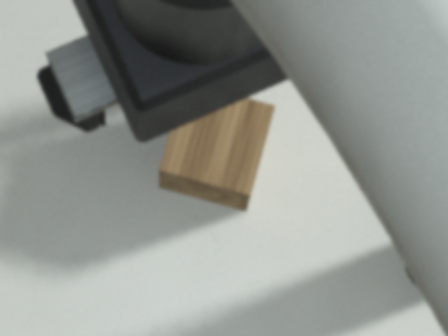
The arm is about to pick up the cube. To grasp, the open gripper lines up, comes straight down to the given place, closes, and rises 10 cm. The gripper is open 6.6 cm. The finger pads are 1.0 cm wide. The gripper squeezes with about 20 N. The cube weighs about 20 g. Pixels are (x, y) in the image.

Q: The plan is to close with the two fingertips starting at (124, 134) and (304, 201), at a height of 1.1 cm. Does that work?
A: Yes.
